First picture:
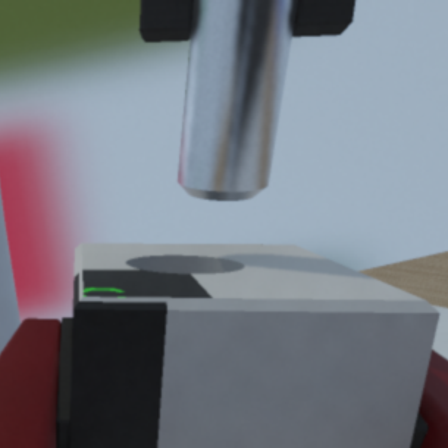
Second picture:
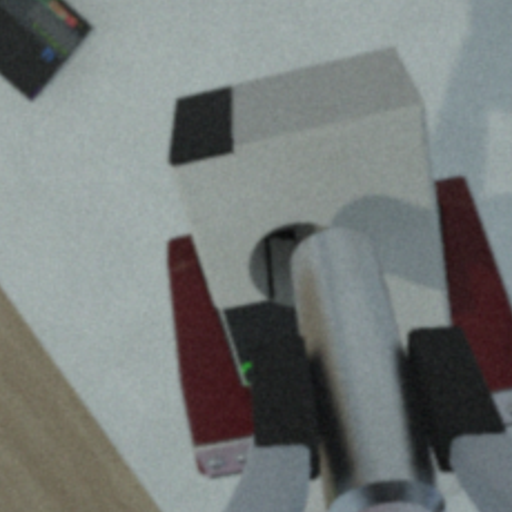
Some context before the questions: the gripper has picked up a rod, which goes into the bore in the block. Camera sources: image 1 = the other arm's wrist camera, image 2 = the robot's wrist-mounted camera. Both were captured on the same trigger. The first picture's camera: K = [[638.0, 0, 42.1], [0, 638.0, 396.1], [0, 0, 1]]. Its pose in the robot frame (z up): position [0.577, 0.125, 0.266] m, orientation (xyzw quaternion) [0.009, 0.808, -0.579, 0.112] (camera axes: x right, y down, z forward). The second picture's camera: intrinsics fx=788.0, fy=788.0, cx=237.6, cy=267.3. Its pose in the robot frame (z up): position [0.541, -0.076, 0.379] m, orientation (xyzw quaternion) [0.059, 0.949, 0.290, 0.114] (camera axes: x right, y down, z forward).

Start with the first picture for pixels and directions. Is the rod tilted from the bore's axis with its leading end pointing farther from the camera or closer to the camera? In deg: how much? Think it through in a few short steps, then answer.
Leading end at [220, 193]
20 mm back along its center line: [236, 69]
If it were straight, that would be at [232, 69]
The difference has a component of 2.2 px closer to the camera
At about 0.74 px/mm, that's 2.2 / 0.74 = 3.0 mm
Its tail end leans asin(3.0 / 20) = 9° that way, so its leading end points farther from the camera
=> 9° farther

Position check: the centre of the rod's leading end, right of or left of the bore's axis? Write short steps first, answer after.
Leading end at [220, 193], bore at [184, 263]
Gap along the axis ≈ 11.2 mm
Pushed straight in, it lands at [214, 256]
Its miss has a component of 30.1 px right
Scale that way ≈ 5.69 px/mm
Offset = 30.1 / 5.69 = 5.3 mm
=> Right

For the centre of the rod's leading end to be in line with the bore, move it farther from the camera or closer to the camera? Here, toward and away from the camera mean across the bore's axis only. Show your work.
The first picture: leading end at [220, 193], bore at [184, 263]
The second picture: leading end at [332, 254], bore at [299, 265]
Let g be the gap along the axis, d the offset away from the first picture's camera, and s the offset to the right in the first picture
s ≈ 5.3 mm
In the first picture it looks 12.5 mm out along the axis: 0.99 g + 0.16 d = 12.5
In the second picture it looks -1.1 mm out along the axis: 0.57 g - 0.82 d + 0.09 s = -1.1
Solving: g = 11.1 mm, d = 9.6 mm
=> Closer

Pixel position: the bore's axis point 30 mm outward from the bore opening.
[199, 72]

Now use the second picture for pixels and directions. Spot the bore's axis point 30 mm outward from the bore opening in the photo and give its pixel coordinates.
[313, 365]

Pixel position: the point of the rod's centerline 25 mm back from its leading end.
[354, 360]

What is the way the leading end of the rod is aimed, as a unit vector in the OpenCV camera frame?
[-0.05, -0.68, 0.73]

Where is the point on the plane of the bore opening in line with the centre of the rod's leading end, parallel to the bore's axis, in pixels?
[326, 222]

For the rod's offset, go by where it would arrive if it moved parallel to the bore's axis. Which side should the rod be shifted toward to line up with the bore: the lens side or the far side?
the far side
